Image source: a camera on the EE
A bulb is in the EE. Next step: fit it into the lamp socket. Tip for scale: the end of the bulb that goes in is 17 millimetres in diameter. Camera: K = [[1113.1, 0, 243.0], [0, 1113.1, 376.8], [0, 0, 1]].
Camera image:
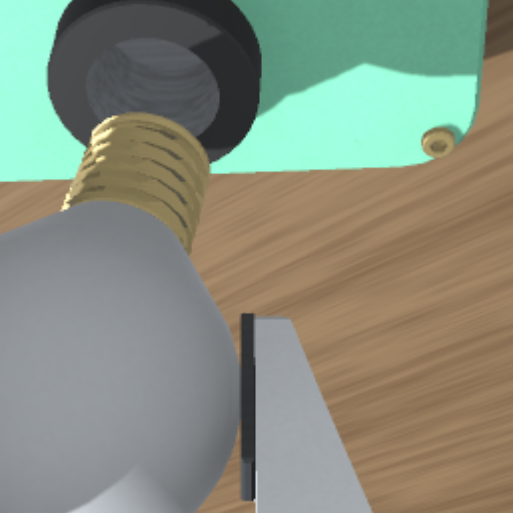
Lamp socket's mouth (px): (152,94)
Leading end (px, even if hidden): (150,160)
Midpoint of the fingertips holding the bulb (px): (77,334)
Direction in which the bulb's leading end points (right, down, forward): [0.18, -0.78, 0.60]
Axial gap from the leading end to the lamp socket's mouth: 7.5 mm
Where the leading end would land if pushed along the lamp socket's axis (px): (156,122)
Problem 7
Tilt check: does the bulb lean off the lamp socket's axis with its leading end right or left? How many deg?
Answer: 6.9° right
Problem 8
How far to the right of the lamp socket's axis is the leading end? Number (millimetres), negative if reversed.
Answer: 1.0
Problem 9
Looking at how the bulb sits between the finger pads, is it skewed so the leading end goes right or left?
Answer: Right
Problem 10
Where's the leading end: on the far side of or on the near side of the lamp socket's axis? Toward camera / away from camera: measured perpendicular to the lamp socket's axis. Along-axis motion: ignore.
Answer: Far side
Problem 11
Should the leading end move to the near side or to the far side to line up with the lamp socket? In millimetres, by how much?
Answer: 4.6 mm to the near side
